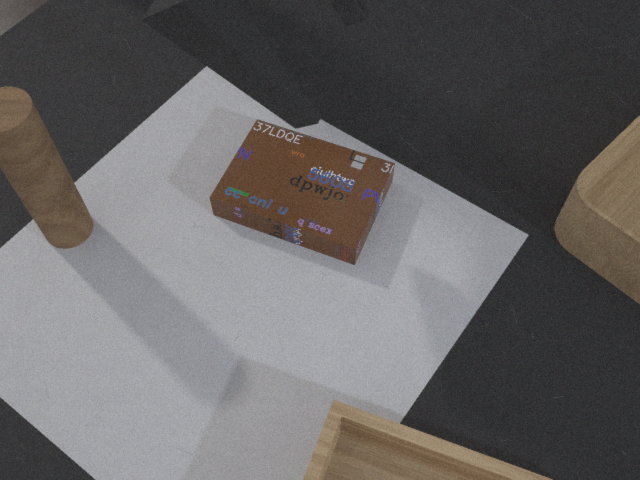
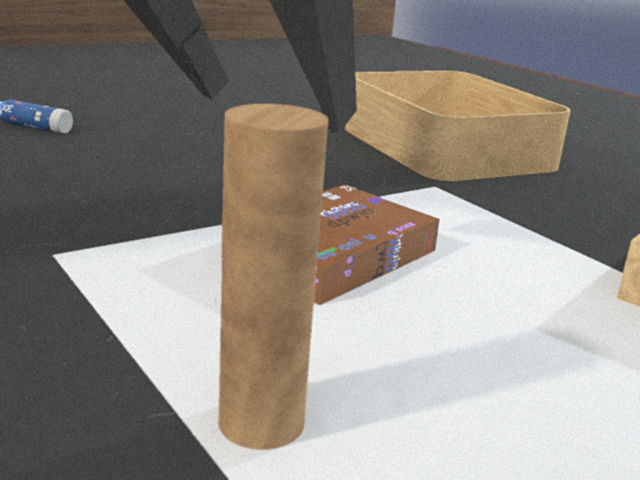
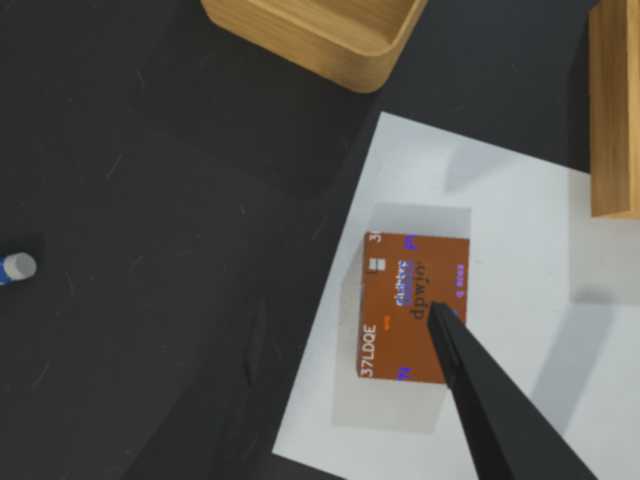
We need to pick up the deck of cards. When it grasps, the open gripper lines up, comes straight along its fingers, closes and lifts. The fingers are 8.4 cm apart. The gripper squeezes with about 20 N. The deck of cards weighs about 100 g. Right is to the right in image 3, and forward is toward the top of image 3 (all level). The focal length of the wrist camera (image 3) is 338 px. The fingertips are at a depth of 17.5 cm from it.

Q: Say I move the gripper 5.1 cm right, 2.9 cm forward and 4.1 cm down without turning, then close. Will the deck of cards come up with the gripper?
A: No.

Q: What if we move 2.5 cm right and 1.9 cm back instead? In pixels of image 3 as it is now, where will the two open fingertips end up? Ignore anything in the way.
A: (313, 346) and (478, 349)

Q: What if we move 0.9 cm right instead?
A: (282, 309) and (445, 312)

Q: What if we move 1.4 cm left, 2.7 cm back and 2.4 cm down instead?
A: (249, 349) and (393, 352)

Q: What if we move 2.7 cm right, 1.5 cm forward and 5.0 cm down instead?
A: (319, 276) and (446, 278)

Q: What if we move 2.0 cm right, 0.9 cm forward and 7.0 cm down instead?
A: (311, 284) and (428, 285)

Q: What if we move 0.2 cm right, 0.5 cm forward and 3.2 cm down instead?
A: (279, 293) and (416, 295)
